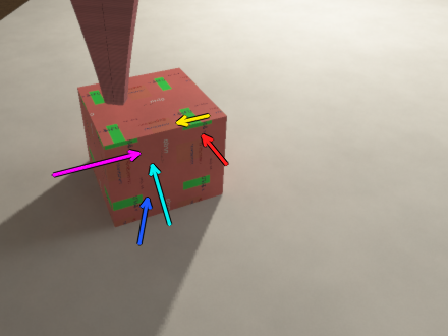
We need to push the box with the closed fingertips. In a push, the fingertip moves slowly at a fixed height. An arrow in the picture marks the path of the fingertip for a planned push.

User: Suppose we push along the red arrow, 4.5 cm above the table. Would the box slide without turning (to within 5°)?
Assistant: No.
